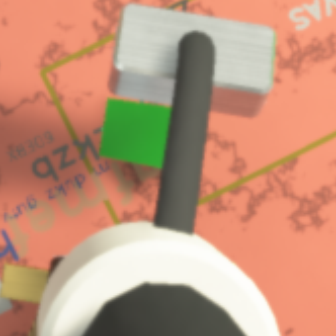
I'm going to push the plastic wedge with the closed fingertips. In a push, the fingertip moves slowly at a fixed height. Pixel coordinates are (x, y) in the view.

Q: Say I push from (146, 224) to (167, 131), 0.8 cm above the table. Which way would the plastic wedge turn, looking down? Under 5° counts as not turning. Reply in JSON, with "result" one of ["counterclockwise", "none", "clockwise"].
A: {"result": "counterclockwise"}
